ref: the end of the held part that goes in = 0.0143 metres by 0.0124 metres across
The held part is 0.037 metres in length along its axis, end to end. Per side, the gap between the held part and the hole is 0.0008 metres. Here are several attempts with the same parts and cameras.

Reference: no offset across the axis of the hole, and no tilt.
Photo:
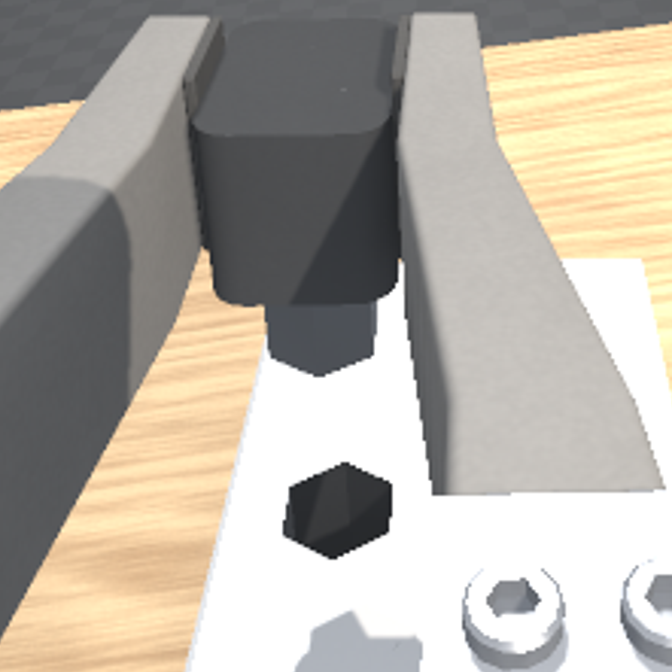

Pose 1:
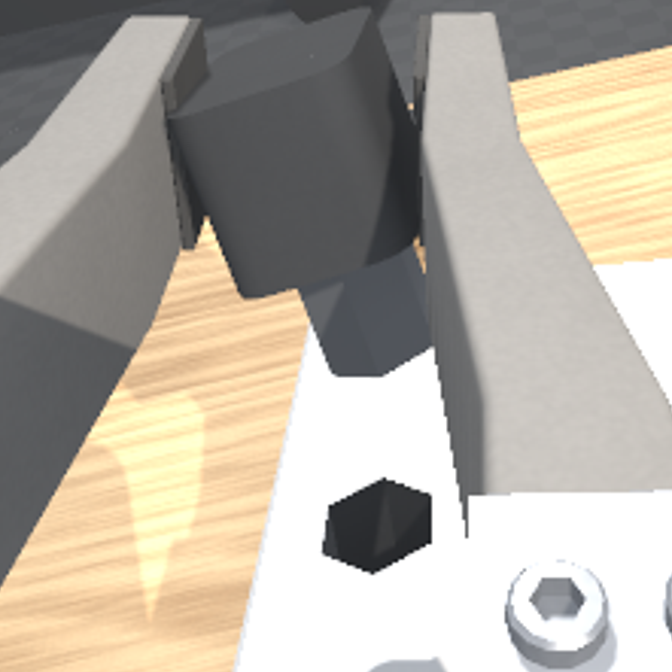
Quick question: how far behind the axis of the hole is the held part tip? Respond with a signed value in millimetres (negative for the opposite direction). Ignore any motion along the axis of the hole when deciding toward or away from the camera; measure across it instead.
-5.1
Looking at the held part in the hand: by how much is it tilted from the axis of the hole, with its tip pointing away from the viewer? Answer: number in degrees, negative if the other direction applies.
-10
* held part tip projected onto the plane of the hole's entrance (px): (421, 544)

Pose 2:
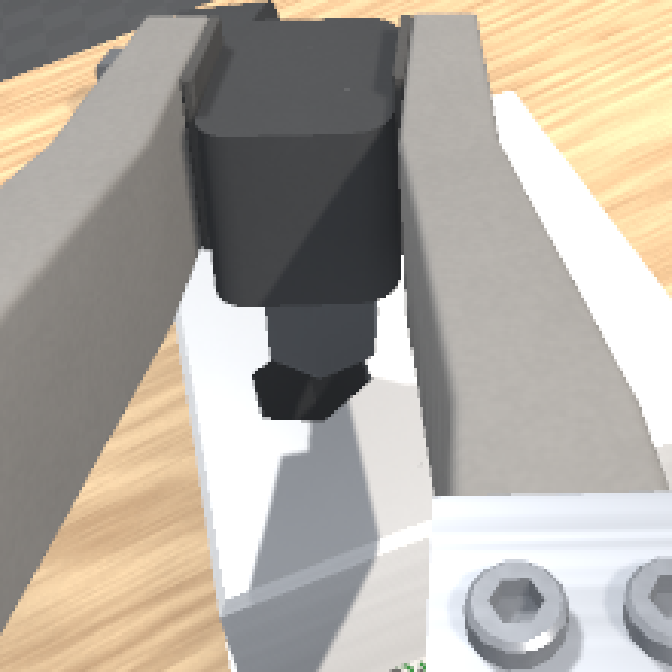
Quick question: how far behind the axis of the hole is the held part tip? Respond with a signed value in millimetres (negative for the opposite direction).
-3.0
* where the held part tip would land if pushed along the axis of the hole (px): (337, 386)

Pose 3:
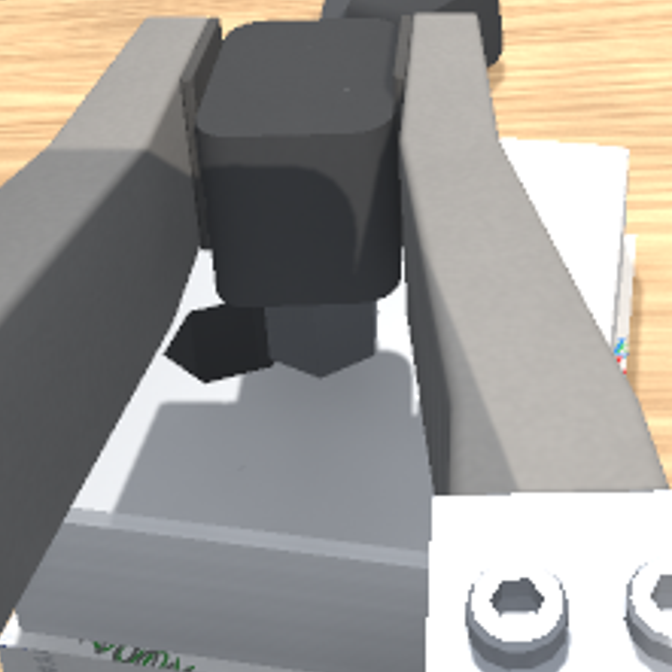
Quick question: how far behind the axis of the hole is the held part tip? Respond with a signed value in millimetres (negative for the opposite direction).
-5.4
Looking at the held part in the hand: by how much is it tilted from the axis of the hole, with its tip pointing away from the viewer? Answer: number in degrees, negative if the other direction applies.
0
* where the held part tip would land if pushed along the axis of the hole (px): (326, 352)

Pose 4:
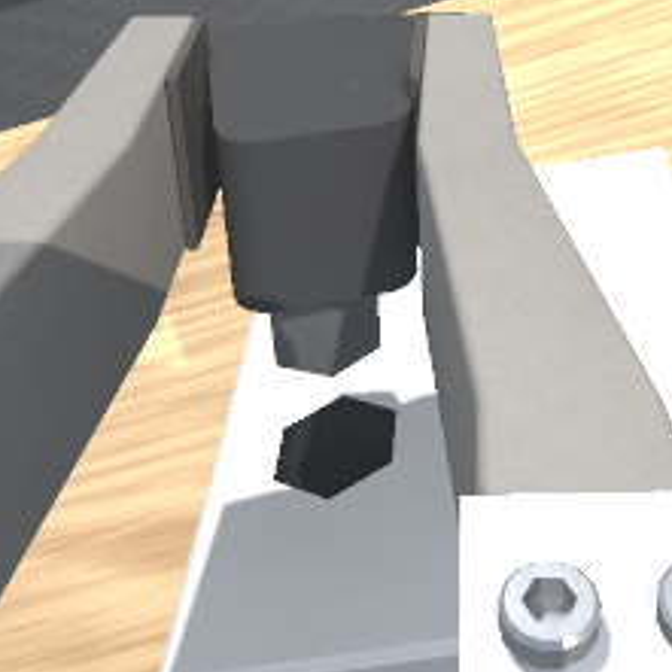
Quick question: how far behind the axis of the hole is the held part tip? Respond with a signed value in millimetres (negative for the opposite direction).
8.0
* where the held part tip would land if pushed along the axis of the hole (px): (342, 393)

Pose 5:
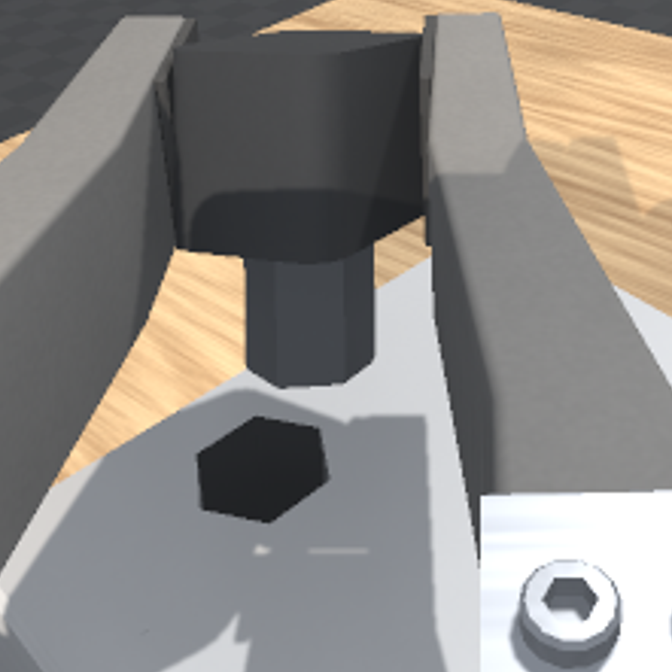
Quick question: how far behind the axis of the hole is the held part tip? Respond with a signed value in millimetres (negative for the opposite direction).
3.3
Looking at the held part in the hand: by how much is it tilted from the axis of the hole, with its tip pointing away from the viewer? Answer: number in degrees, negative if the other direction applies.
-21
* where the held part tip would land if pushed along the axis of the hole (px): (316, 434)

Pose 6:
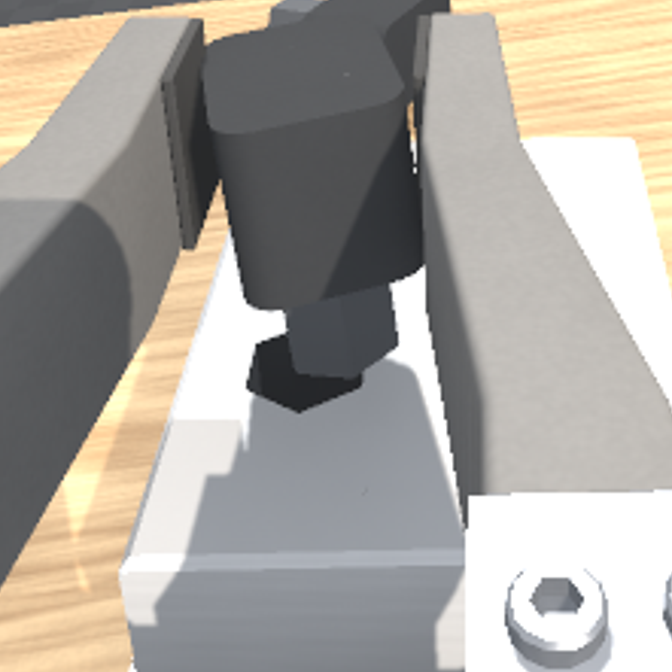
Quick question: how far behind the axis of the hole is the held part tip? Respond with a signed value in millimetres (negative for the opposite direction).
-1.8
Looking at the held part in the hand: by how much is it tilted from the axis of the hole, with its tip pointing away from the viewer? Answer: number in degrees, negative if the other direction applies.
-4
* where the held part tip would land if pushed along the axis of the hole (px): (345, 369)

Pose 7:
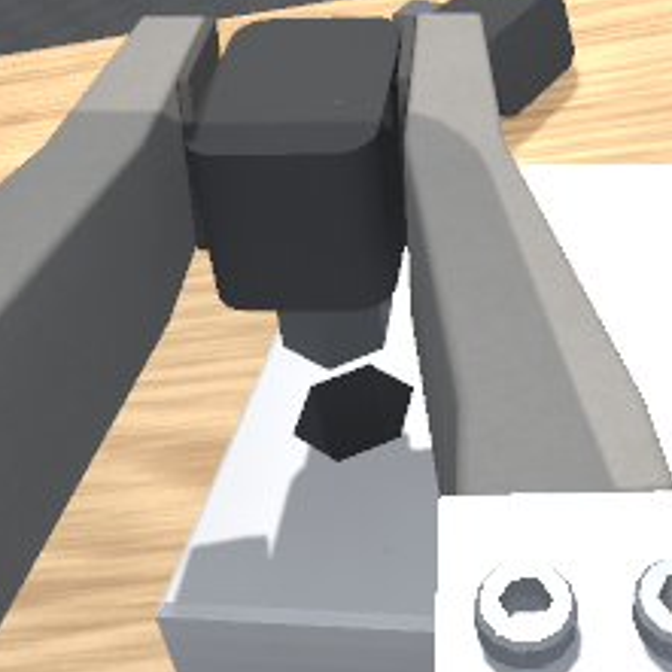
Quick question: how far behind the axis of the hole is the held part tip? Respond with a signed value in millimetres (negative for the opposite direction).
1.5
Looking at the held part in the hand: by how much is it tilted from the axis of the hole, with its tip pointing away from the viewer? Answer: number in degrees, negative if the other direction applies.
3
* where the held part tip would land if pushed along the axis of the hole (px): (356, 401)
